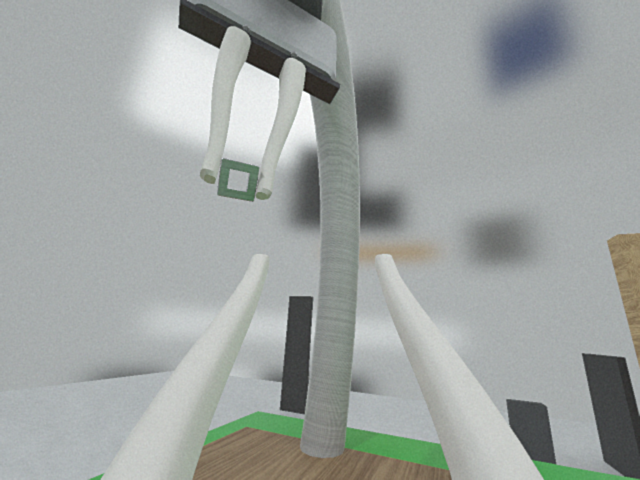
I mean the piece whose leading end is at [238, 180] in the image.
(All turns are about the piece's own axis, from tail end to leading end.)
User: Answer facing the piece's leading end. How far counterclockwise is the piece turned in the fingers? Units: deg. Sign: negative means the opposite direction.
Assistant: 7
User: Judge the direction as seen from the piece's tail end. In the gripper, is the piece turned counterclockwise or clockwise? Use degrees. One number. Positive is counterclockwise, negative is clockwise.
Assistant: -7
